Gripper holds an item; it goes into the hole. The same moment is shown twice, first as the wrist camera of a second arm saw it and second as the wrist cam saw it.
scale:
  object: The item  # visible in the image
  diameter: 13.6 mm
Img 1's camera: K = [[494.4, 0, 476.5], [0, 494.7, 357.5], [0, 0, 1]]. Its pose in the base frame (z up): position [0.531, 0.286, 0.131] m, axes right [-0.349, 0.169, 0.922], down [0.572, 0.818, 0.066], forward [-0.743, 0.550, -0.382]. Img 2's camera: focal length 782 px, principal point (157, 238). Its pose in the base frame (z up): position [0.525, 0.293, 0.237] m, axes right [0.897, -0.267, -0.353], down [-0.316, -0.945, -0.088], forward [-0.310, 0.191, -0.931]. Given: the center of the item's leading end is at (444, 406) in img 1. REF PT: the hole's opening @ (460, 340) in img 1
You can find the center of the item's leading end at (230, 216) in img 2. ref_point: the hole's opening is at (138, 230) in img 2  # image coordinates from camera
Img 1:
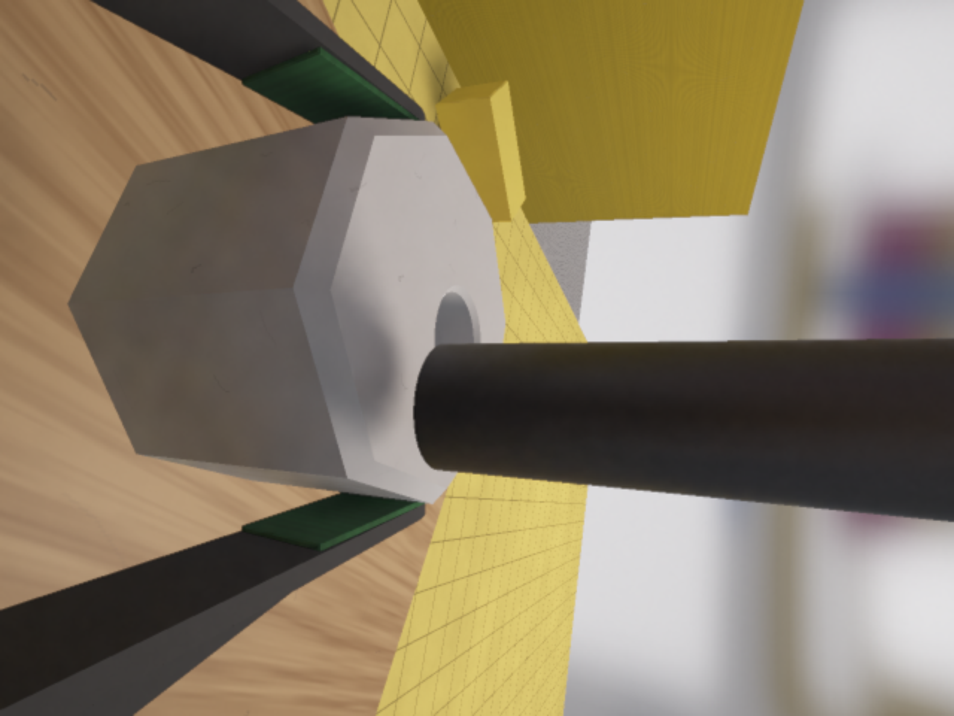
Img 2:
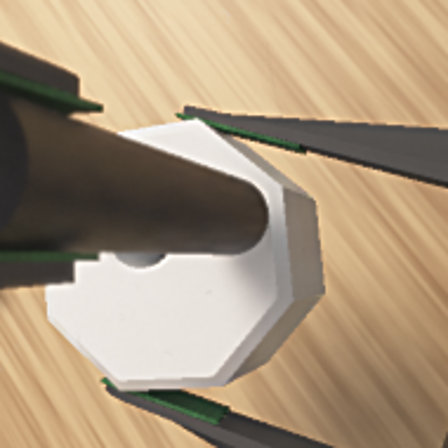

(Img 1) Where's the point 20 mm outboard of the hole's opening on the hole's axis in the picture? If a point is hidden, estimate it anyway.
(597, 338)

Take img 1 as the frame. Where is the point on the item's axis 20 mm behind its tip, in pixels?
(639, 415)

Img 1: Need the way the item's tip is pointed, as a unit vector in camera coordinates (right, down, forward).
[-0.92, 0.00, 0.39]

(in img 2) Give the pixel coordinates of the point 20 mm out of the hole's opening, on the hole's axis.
(91, 226)

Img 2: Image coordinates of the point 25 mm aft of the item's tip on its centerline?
(180, 207)

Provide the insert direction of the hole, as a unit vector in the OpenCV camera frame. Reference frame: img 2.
[0.37, 0.02, 0.93]

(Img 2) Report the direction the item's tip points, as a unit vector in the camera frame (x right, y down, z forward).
[0.37, 0.03, 0.93]

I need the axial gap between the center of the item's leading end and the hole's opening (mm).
7

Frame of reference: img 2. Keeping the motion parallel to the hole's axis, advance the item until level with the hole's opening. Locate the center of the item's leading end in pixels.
(241, 218)

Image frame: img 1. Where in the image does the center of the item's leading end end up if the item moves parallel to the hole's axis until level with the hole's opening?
(391, 404)

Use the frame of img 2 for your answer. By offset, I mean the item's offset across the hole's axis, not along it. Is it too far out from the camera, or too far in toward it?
Too far in toward the camera, 20 mm.

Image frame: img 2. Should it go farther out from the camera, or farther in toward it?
Farther out from the camera, 20 mm.

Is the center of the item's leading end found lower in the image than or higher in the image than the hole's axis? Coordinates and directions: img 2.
higher

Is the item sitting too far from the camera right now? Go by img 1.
No

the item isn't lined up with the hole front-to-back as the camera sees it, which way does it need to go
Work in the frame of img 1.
back, away from the camera
